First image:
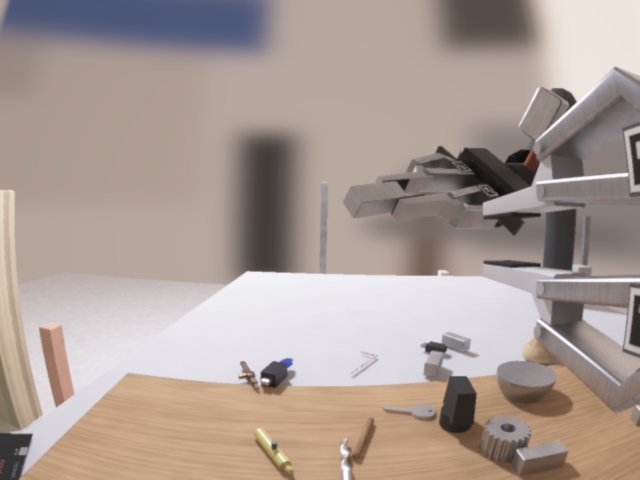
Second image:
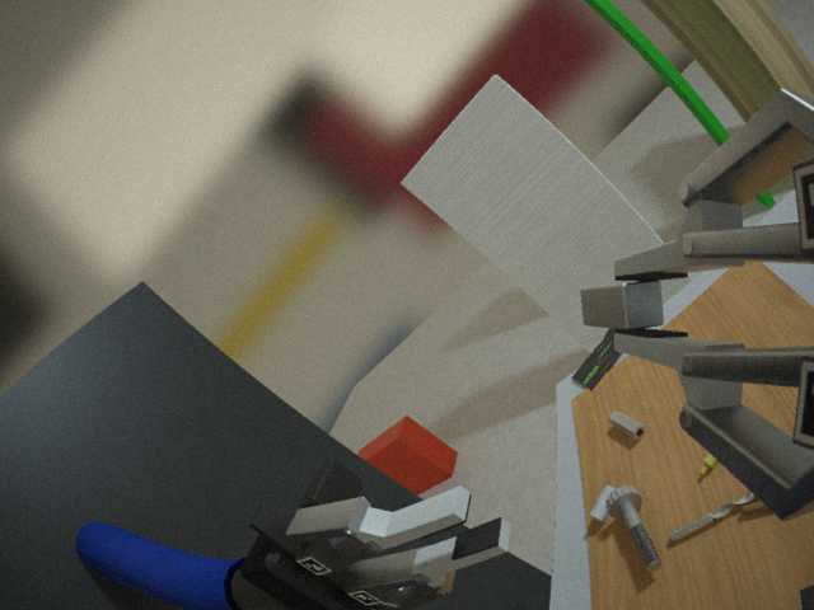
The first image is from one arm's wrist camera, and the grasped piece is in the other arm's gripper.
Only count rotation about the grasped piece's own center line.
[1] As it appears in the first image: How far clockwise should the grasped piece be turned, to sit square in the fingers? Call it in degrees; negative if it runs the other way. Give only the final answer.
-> -6
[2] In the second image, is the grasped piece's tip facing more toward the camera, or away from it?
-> Away
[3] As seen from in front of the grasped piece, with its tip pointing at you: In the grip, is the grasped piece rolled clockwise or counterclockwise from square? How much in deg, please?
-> 6° clockwise
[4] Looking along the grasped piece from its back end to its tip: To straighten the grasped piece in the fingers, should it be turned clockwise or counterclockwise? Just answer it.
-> Clockwise
